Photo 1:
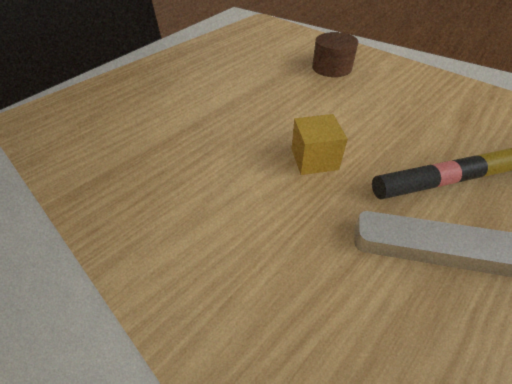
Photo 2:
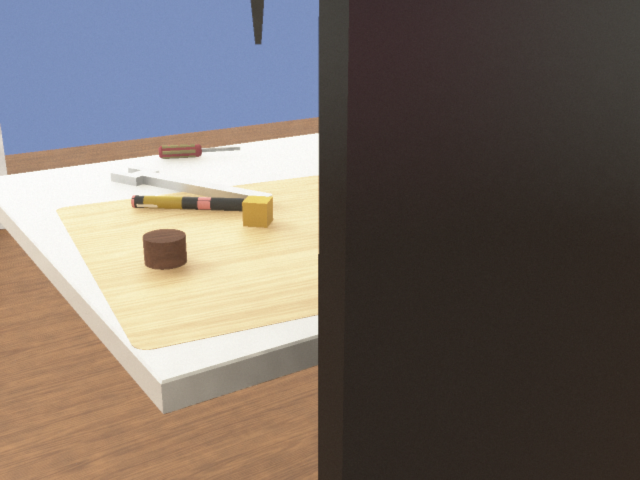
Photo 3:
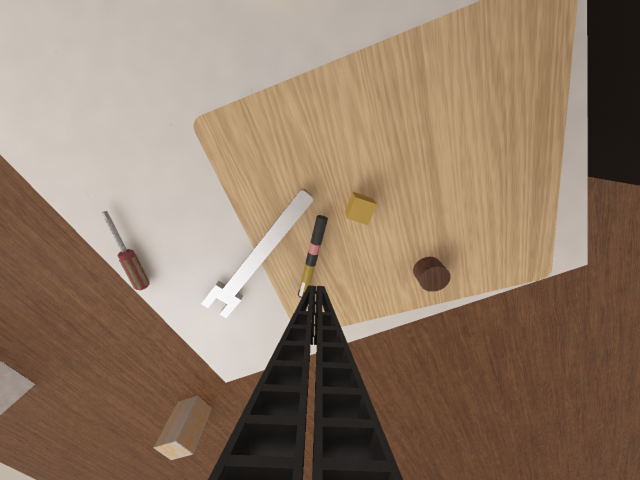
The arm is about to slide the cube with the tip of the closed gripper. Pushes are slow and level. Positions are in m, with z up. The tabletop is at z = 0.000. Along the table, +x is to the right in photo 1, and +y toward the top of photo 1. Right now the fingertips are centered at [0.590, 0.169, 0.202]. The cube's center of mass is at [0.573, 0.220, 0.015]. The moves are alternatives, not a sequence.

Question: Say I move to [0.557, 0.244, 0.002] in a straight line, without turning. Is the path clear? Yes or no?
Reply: No

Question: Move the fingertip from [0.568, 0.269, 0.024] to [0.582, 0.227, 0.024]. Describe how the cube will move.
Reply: It slides, and turns clockwise by about 30° (seen from above).

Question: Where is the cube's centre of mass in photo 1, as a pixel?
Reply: [317, 144]

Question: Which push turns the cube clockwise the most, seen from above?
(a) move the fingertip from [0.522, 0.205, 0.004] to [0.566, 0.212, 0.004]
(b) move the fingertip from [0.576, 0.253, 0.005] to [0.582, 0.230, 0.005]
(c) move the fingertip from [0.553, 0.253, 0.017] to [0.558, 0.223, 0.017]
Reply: (b)

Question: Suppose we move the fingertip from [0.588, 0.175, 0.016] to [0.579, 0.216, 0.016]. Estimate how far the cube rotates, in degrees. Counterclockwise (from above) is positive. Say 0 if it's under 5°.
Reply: 21

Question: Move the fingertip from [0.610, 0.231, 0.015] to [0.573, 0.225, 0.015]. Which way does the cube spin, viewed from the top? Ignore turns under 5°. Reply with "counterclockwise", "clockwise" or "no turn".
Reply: counterclockwise
